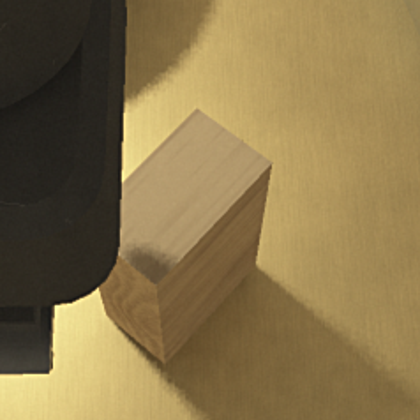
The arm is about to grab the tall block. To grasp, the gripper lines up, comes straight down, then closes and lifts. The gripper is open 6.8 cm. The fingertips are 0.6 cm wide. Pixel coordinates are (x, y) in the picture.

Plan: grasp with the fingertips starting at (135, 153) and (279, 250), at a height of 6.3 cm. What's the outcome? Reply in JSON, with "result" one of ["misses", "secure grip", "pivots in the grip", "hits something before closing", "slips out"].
{"result": "secure grip"}
